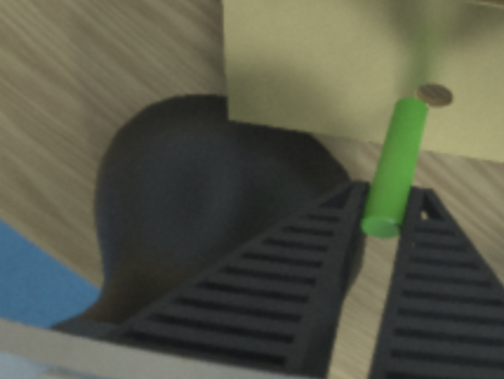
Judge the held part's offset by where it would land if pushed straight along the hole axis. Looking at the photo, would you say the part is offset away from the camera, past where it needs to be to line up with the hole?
Yes
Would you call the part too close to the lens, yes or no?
No
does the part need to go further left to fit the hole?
no
